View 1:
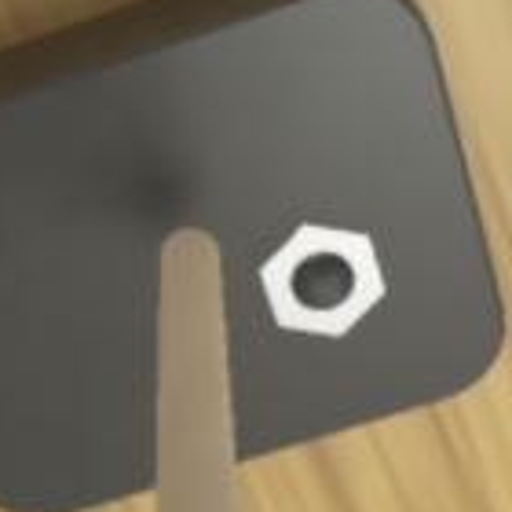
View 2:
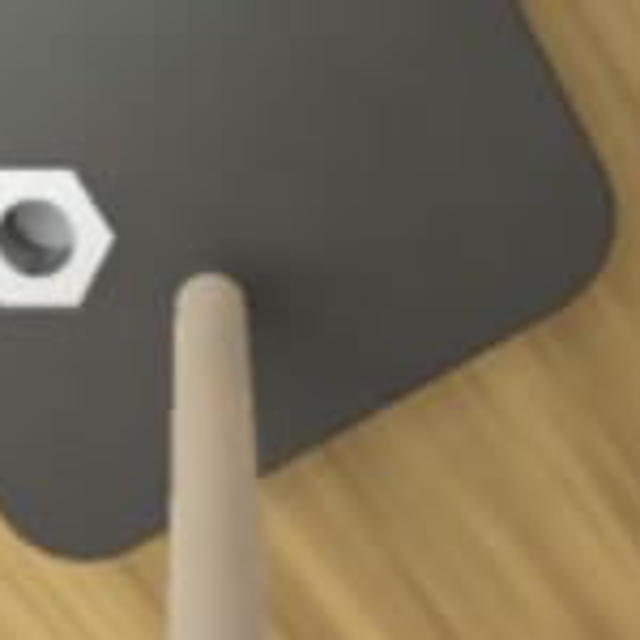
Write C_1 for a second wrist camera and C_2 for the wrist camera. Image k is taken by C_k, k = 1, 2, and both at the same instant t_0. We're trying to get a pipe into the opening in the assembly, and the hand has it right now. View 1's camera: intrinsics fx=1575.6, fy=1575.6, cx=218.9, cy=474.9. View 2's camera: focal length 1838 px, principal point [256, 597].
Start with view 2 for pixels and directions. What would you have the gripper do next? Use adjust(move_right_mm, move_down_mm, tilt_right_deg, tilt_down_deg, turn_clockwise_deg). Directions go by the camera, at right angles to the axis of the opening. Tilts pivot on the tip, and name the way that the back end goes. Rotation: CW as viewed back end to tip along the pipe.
adjust(-20.9, -5.2, -3, -5, 0)
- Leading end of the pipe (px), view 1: [189, 255]
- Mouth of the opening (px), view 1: [322, 281]
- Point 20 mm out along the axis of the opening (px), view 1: [338, 346]
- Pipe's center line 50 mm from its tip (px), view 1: [194, 413]
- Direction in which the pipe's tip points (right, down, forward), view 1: [-0.03, -0.45, 0.89]
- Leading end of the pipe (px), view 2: [210, 306]
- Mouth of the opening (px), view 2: [35, 238]
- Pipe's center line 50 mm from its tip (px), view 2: [214, 492]
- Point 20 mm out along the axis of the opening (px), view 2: [12, 277]
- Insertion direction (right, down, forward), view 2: [0.01, -0.39, 0.92]
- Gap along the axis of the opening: 11.6 mm
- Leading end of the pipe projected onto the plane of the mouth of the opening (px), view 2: [213, 282]
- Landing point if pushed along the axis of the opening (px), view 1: [187, 221]
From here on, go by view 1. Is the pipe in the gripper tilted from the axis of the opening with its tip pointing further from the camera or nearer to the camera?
Further
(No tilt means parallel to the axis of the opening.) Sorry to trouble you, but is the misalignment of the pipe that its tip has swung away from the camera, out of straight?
Yes
